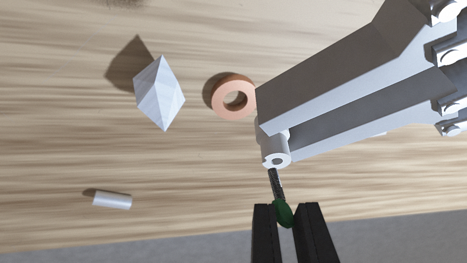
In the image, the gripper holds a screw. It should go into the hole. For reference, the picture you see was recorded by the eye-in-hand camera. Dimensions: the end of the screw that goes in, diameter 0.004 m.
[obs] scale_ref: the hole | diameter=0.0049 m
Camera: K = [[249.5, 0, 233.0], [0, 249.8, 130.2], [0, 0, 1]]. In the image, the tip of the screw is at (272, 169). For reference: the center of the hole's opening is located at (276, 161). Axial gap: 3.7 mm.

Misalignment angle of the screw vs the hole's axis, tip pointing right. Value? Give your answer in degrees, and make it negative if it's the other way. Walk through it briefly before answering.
Tip at (272, 169)
20 mm back along its center line: (285, 221)
If it were straight, that would be at (279, 221)
The difference has a component of 6.0 px right
At about 3.01 px/mm, that's 6.0 / 3.01 = 2.0 mm
Its tail end leans asin(2.0 / 20) = 6° that way, so its tip points left
=> -6
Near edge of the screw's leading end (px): (271, 167)
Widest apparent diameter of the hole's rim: 12 px
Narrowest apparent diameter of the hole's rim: 7 px
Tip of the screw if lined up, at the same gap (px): (278, 169)
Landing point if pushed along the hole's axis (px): (271, 161)
